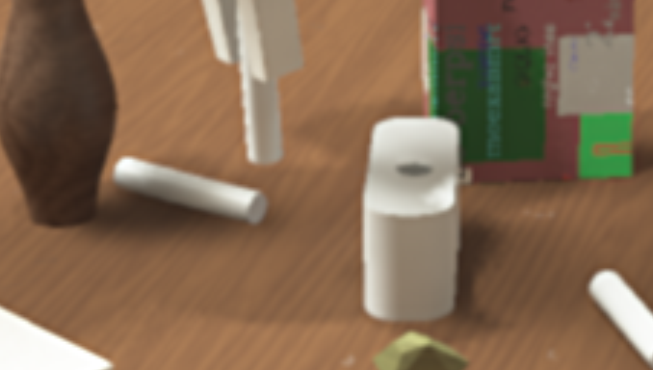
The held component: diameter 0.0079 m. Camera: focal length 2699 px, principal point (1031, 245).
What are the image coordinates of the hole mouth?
(414, 168)
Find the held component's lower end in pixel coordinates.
(265, 155)
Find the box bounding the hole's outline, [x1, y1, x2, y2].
[397, 162, 432, 175]
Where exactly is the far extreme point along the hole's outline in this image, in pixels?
(414, 162)
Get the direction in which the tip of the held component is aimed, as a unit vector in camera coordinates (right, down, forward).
[-0.08, 0.84, 0.53]
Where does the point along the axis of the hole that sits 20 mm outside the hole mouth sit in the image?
(414, 92)
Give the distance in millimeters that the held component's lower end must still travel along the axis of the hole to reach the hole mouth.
2.5 mm
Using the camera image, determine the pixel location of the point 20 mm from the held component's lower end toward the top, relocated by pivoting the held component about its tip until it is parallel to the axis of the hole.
(263, 78)
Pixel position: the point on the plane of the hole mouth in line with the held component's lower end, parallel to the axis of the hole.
(266, 165)
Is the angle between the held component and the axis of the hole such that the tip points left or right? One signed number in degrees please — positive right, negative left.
2
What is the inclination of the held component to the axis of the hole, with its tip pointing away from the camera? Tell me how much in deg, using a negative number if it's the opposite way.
8
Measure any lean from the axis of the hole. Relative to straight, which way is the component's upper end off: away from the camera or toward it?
Its upper end is off toward the camera.
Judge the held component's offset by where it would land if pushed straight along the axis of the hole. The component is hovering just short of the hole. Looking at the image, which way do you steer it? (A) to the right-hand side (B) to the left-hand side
A
